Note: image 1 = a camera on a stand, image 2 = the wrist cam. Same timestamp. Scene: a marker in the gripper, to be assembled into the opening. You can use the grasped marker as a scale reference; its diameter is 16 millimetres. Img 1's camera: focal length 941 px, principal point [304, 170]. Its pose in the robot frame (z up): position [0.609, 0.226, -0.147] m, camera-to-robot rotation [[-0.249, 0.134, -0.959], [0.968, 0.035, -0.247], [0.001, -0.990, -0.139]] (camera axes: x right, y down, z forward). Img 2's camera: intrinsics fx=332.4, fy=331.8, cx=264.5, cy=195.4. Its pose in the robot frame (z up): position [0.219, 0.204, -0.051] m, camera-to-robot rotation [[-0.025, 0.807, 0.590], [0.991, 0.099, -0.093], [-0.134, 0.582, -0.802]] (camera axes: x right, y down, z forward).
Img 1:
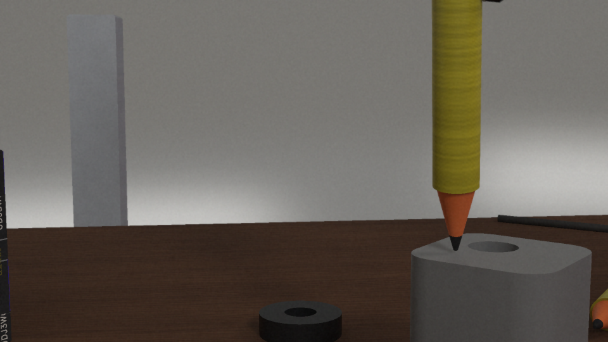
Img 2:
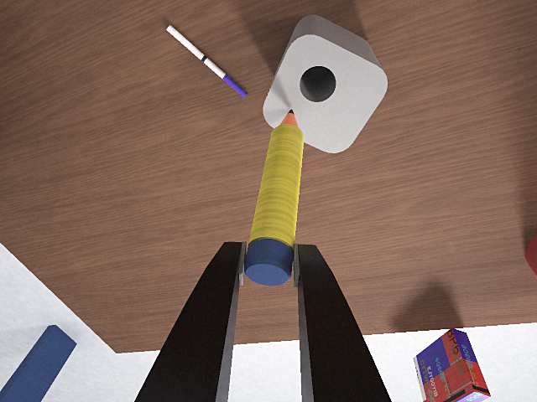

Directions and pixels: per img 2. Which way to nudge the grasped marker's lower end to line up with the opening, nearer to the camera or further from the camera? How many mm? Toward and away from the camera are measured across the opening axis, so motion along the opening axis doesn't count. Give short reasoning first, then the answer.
Img 2: leading end at [291, 110], opening at [317, 84]
Img 1: leading end at [455, 249], opening at [493, 246]
Let g be the gap along the axis, d the offset away from img 2's camera, and s the offset to the right in img 2
s ≈ -11.9 mm
In img 2 it looks 12.7 mm out along the axis: 0.3 g + 0.95 d + 0.11 s = 12.7
In img 1 it looks -1.7 mm out along the axis: 0.98 g - 0.21 d - 0.01 s = -1.7
Solving: g = 1.2 mm, d = 14.4 mm
Final answer: 14.4 mm nearer
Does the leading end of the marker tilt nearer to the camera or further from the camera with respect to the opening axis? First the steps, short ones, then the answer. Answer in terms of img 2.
If it were straight, the marker would be seen about 22° from end-on
It's seen about 33° from end-on
Its rear end leans 33 - 22 = 11° further from the camera, so its leading end points nearer to the camera
Final answer: Nearer
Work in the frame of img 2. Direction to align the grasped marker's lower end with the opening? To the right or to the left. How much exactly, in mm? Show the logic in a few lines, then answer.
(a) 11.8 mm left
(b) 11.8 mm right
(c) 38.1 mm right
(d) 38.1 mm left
Leading end at [291, 110], opening at [317, 84]
Gap along the axis ≈ 1.3 mm
Pushed straight in, it lands at [291, 109]
Its miss has a component of 23.1 px to the left
Scale that way ≈ 1.95 px/mm
Offset = 23.1 / 1.95 = 11.8 mm
Final answer: b
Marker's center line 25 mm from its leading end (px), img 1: [456, 182]
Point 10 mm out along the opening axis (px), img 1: [494, 219]
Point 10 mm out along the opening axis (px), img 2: [317, 91]
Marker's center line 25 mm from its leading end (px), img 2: [287, 139]
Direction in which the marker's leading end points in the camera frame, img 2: [0.14, -0.73, 0.67]
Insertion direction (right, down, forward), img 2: [0.13, -0.58, 0.80]
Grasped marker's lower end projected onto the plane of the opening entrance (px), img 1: [455, 253]
